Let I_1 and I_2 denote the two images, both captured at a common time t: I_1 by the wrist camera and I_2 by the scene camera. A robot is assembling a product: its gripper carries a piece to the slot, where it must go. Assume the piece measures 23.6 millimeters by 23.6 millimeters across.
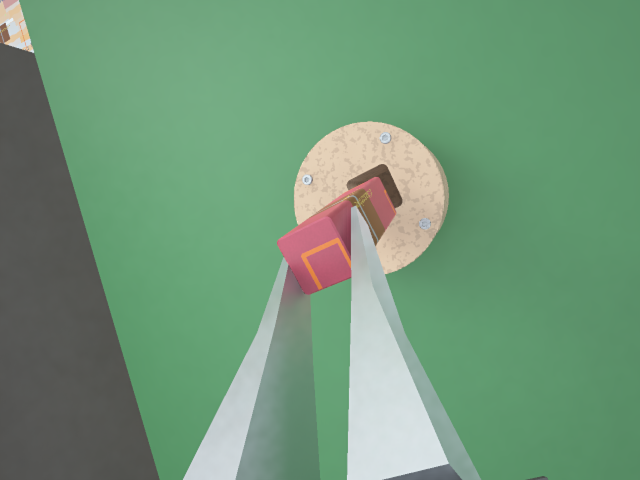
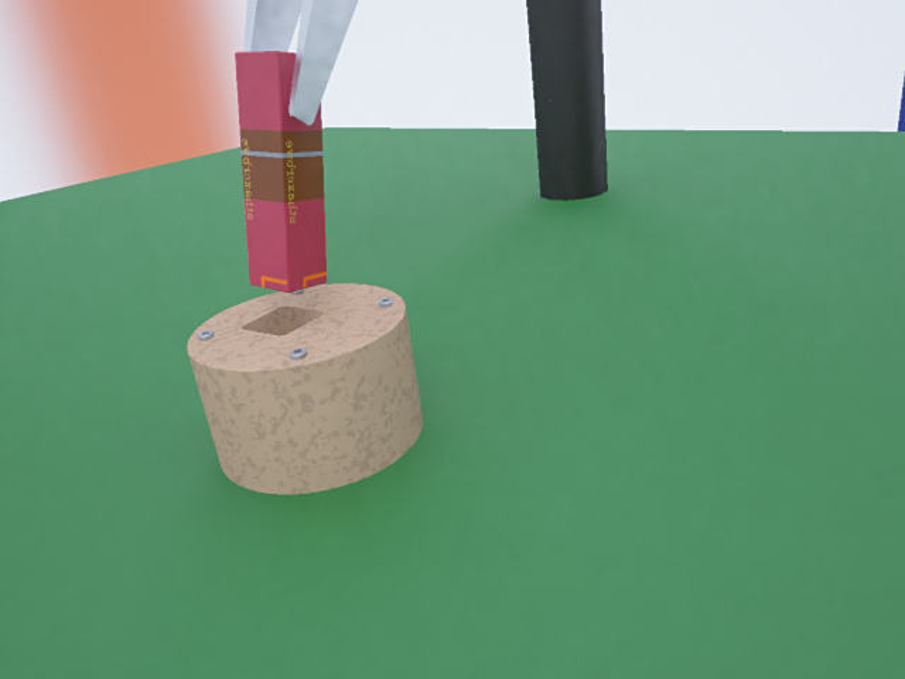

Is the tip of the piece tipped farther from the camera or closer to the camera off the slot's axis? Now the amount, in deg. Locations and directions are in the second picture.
Closer, 3 degrees
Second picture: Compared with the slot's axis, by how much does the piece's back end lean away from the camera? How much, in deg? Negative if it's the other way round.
3
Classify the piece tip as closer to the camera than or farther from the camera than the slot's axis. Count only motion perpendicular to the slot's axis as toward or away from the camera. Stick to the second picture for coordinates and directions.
Farther
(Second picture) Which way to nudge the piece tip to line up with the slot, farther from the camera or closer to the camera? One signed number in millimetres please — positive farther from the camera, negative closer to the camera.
-2
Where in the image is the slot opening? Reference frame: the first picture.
[374, 193]
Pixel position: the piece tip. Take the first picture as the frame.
[369, 204]
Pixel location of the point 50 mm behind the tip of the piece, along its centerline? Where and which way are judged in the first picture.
[345, 228]
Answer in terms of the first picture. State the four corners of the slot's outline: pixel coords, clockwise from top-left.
[344, 182], [385, 161], [404, 204], [363, 223]
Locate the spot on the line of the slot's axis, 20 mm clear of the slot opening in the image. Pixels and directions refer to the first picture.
[366, 193]
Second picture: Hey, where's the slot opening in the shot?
[283, 320]
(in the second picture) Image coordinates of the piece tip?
[288, 283]
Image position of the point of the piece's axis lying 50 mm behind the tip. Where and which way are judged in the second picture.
[282, 161]
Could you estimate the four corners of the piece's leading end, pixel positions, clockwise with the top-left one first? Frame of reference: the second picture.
[249, 284], [289, 275], [327, 282], [288, 293]
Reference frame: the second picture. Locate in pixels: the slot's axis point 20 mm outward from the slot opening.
[273, 275]
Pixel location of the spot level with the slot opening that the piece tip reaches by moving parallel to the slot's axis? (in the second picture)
[295, 316]
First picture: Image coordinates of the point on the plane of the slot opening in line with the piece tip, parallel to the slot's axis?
[374, 202]
